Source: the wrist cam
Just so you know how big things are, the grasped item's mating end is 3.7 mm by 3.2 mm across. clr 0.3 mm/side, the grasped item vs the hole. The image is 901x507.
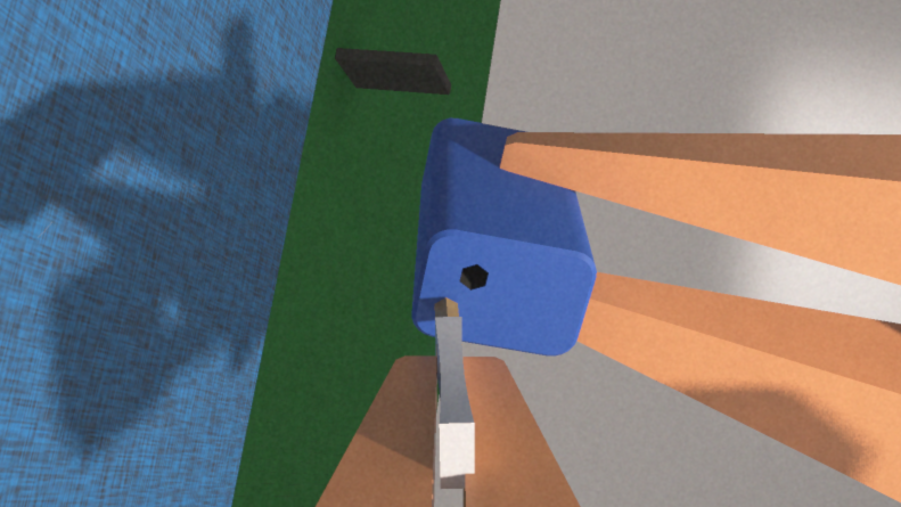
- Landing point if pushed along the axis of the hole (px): (446, 307)

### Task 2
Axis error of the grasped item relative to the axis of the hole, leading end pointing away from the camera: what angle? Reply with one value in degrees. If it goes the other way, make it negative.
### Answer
12

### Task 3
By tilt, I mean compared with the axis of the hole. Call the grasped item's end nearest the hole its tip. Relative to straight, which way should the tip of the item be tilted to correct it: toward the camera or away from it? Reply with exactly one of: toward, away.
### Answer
toward
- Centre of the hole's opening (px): (474, 277)

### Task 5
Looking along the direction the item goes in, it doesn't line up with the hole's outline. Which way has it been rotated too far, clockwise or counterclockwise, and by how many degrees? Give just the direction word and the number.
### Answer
counterclockwise 12
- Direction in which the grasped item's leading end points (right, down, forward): [-0.03, -0.25, 0.97]

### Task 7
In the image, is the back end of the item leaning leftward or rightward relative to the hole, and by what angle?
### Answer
Rightward, 2°

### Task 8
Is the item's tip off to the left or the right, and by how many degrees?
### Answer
The left, 2°
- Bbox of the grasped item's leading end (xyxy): [434, 297, 457, 321]
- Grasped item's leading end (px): (446, 309)

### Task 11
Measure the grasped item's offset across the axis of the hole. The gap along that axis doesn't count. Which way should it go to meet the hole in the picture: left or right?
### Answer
Right

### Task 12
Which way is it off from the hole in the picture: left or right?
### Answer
Left
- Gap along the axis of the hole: 0.5 mm

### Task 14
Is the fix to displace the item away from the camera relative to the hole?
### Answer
No

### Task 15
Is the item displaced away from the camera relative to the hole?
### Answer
Yes
